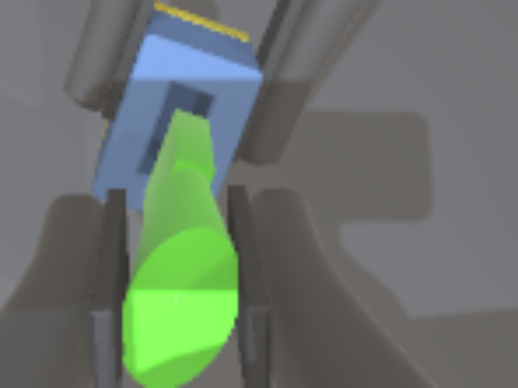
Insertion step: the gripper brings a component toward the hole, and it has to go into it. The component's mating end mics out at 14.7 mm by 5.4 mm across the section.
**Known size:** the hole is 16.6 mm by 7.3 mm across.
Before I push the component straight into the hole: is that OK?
Yes. It's lined up and straight, so guide it straight in.
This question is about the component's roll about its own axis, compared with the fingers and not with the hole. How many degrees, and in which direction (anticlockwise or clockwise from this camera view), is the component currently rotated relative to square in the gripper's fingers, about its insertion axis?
21°, clockwise
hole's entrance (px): (175, 136)
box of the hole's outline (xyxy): [139, 83, 213, 186]
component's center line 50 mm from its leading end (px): (179, 293)
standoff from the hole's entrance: 10.0 mm
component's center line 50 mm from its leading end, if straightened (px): (180, 293)
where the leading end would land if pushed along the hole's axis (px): (175, 136)
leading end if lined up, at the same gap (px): (176, 154)
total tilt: 0 deg
